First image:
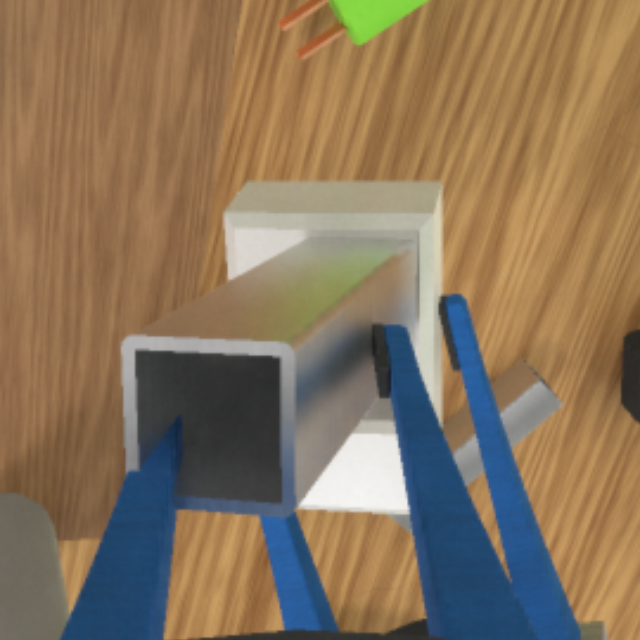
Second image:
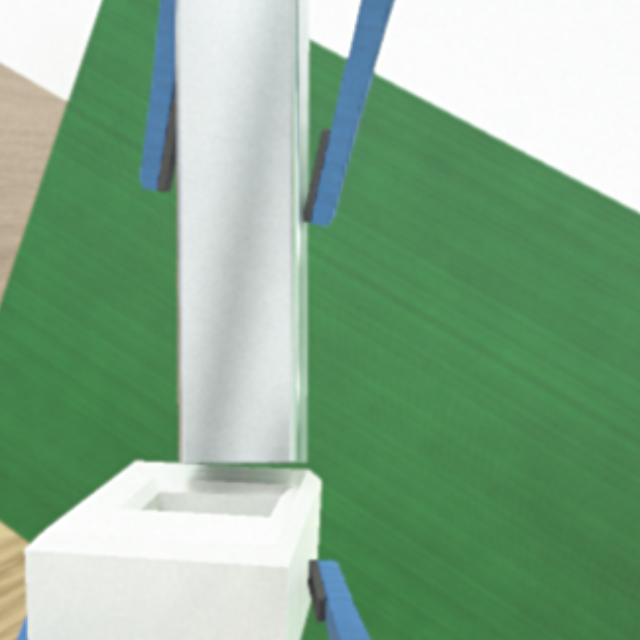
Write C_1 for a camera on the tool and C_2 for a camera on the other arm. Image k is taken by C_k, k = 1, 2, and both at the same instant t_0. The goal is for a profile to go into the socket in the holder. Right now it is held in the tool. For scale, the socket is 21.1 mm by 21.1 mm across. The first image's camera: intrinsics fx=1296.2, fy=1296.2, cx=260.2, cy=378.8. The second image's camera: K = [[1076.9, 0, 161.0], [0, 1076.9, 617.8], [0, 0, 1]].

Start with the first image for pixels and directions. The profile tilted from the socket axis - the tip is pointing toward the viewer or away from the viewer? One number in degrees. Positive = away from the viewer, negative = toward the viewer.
9
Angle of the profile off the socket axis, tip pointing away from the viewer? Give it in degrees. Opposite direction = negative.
9
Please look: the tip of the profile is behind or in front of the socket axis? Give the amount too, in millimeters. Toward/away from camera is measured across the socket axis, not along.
In front, 16.2 mm
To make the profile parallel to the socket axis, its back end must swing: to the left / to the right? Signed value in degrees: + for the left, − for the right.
-7
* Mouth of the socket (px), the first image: [344, 371]
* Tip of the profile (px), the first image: [359, 295]
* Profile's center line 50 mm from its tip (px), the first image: [288, 356]
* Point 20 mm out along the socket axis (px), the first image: [327, 420]
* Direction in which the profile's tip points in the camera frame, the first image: [0.26, -0.23, 0.94]
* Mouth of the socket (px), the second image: [209, 496]
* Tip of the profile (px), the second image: [244, 462]
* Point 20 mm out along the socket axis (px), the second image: [212, 371]
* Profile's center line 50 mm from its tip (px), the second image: [244, 163]
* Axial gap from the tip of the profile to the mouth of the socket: 2.9 mm
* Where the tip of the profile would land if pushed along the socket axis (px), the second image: [244, 478]
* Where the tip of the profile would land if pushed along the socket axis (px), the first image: [361, 289]
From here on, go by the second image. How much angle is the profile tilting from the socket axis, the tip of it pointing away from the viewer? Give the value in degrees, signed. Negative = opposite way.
-11
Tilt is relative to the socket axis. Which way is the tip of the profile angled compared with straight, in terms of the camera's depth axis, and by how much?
Toward the camera, 11°
